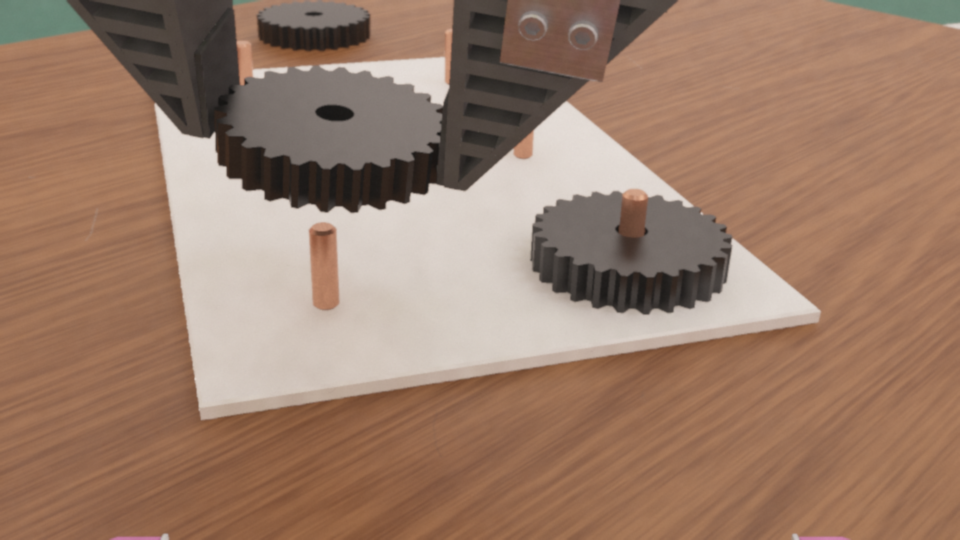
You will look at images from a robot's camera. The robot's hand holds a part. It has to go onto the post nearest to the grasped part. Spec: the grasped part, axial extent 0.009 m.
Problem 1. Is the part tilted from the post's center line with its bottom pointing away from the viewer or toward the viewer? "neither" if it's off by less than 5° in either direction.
away

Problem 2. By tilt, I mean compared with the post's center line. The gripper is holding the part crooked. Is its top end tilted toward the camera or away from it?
toward

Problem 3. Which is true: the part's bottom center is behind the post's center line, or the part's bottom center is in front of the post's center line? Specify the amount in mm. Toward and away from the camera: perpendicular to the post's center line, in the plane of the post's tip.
2 mm behind

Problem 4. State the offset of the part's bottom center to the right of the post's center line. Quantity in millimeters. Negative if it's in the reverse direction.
3

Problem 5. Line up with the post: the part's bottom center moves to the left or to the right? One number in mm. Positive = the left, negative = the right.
3

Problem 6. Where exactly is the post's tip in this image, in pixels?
(322, 226)

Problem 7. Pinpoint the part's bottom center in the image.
(332, 154)

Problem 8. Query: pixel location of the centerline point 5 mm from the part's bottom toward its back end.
(333, 132)

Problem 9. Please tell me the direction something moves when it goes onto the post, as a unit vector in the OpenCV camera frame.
[-0.03, 0.88, 0.47]

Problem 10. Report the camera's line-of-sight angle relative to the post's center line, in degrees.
65

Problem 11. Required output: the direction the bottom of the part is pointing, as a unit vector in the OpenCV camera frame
[-0.12, 0.83, 0.55]

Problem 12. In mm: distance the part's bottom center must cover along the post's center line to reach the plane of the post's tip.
15 mm

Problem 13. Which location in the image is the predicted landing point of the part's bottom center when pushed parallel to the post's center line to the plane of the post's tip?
(335, 222)

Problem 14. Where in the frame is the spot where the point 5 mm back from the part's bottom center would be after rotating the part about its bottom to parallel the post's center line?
(331, 130)
